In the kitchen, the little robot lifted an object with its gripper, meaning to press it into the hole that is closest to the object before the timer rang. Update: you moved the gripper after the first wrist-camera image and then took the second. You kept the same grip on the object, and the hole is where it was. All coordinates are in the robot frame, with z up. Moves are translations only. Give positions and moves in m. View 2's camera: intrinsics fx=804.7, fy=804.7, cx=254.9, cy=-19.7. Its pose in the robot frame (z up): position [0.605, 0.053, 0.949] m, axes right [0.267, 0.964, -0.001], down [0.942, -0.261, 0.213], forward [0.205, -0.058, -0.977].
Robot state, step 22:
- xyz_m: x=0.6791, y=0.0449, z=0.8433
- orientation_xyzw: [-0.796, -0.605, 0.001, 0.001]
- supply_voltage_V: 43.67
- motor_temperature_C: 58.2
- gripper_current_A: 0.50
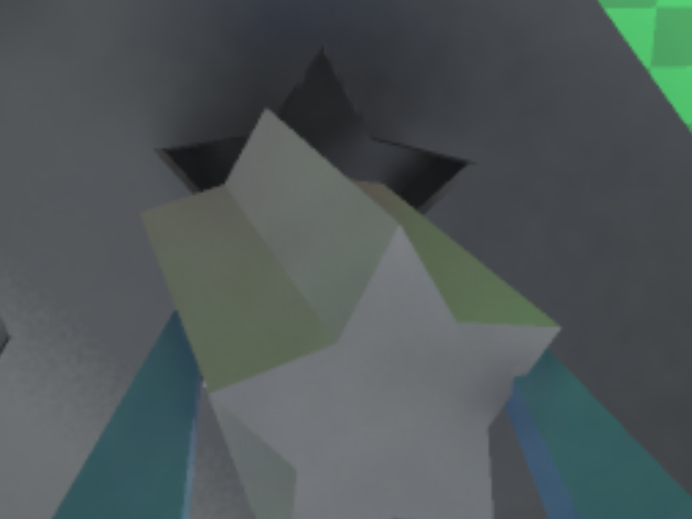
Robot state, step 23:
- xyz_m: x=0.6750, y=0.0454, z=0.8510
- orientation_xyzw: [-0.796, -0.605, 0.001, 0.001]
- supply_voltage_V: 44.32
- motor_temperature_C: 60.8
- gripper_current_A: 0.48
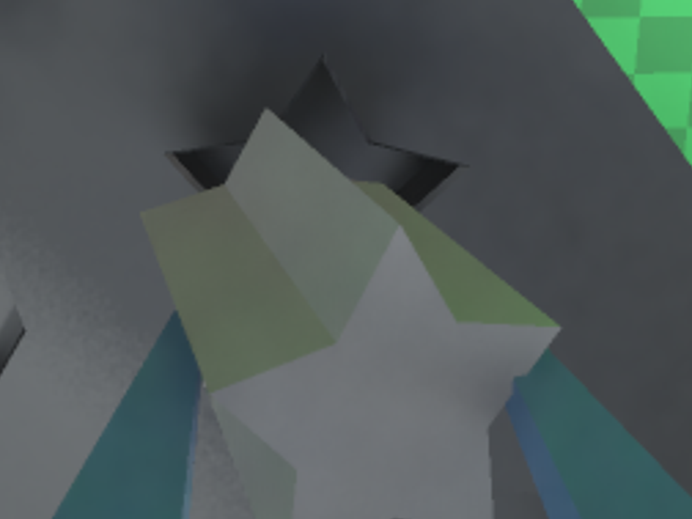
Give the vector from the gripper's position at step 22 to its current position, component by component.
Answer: x=-0.0041, y=0.0005, z=0.0077
